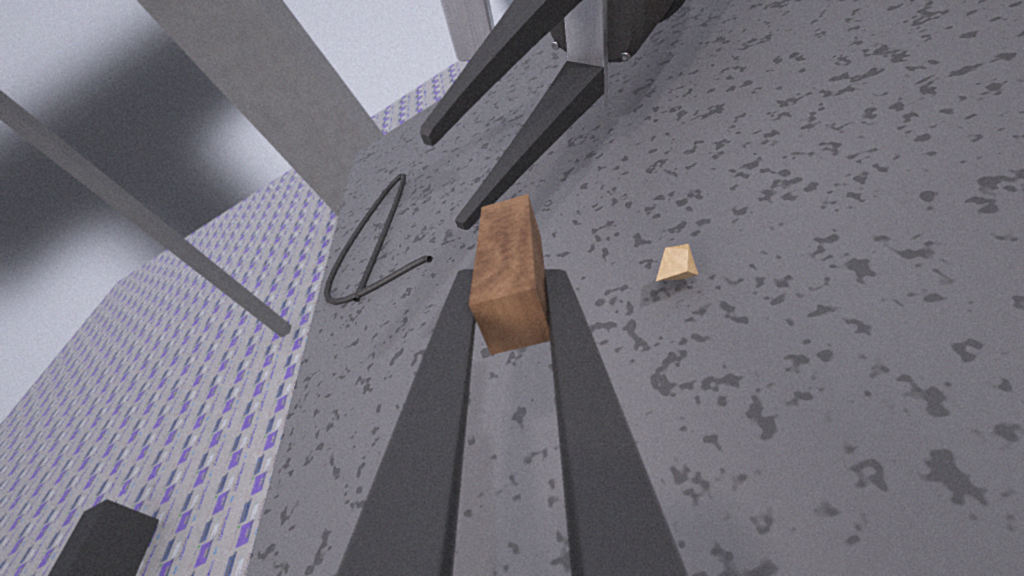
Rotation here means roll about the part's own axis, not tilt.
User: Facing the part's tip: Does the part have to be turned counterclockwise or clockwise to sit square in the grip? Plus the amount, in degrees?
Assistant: counterclockwise, 17.1 degrees

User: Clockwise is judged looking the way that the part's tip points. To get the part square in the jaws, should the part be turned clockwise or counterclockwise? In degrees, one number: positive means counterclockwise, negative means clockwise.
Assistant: -17.1

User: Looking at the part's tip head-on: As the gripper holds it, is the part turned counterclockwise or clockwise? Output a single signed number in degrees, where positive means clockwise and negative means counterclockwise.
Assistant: 17.1

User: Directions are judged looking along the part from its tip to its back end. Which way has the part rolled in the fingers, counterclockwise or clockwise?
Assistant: clockwise
